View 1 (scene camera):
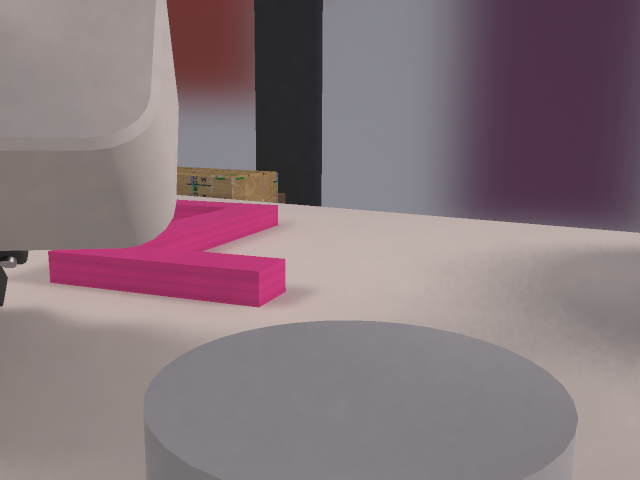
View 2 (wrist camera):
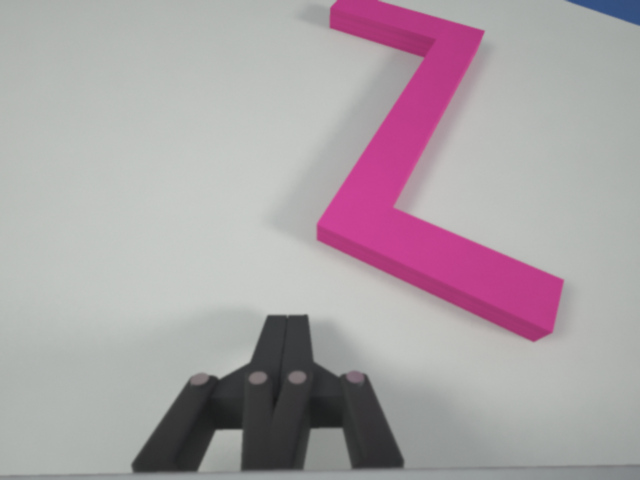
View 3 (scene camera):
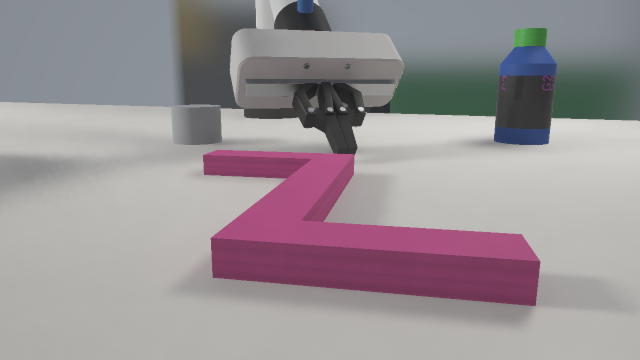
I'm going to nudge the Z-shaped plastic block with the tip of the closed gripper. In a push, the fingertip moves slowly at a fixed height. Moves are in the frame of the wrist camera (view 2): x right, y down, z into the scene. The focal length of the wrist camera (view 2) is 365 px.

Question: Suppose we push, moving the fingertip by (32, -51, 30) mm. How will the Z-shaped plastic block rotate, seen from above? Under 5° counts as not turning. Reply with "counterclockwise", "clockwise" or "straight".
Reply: straight

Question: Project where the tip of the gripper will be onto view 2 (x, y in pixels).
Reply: (366, 195)

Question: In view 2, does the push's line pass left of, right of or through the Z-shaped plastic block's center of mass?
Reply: Through it
